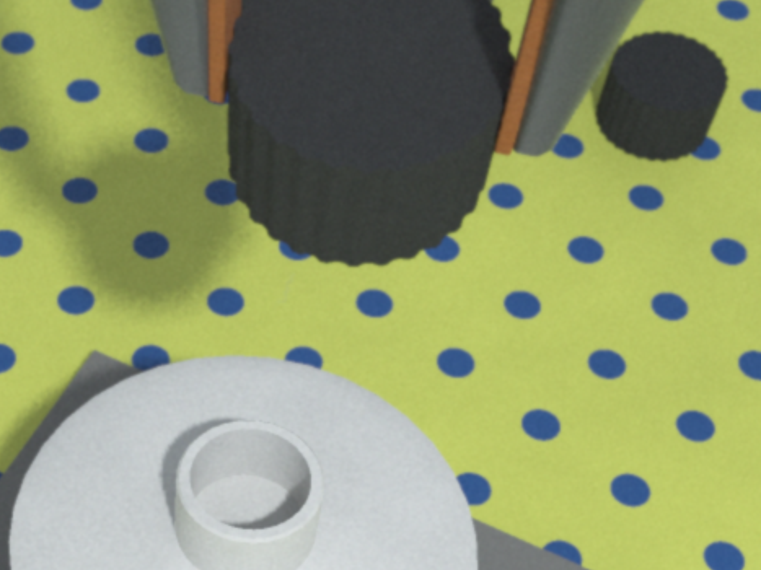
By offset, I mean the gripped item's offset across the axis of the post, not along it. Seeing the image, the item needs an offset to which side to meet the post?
The left
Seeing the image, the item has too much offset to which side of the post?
The right
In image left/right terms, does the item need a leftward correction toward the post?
Yes
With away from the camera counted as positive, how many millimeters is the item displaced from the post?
1.4 mm
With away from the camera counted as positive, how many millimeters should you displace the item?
-1.4 mm
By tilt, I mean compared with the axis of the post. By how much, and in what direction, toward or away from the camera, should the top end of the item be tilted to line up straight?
9° away from the camera
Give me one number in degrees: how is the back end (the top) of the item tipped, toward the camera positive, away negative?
+9°
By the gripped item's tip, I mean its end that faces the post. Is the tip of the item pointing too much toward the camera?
No
